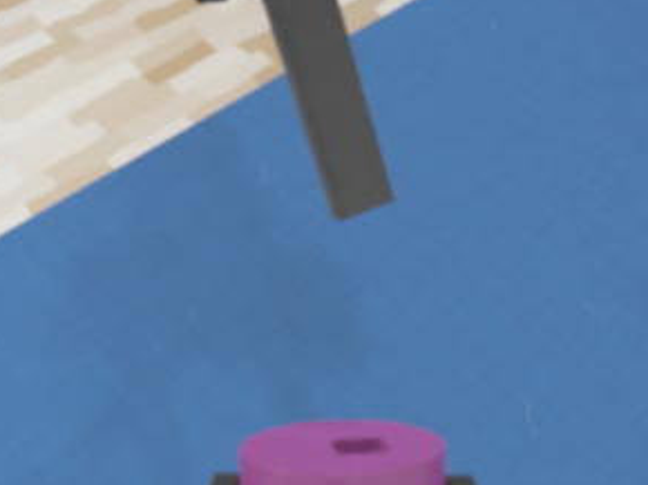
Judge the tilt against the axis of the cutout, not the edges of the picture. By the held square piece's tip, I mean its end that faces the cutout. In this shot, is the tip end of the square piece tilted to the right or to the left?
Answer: It's tilted to the right.
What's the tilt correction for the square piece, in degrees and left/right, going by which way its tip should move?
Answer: 16° left
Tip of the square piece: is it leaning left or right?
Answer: Right.
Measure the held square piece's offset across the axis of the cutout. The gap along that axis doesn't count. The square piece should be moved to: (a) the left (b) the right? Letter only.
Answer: a
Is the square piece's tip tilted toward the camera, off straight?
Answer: No.
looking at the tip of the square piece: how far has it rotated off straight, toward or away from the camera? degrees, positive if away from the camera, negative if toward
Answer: +14°
